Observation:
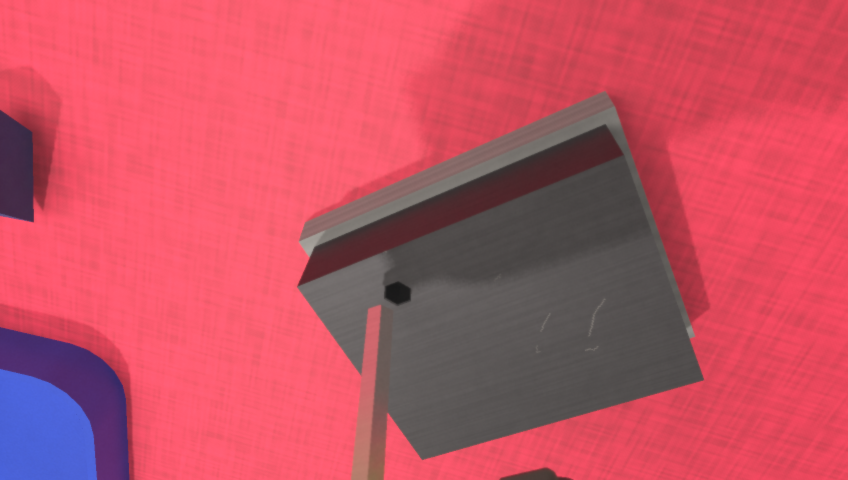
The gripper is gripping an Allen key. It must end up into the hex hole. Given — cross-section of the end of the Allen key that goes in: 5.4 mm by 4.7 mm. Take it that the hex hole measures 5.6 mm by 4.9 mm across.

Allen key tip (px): [380, 313]
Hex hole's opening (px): [397, 293]
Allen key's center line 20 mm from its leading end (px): [373, 404]
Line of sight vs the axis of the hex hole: 36 deg
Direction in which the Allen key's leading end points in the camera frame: [0.00, -0.63, 0.78]
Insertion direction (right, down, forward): [0.06, -0.51, 0.86]
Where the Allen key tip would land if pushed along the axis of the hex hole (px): [385, 292]
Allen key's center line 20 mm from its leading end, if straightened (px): [364, 391]

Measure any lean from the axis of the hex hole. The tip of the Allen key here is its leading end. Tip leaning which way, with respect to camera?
Toward the camera.

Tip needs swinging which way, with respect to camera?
Away from the camera.

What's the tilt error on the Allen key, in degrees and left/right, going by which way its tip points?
5° left

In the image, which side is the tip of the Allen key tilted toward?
Left
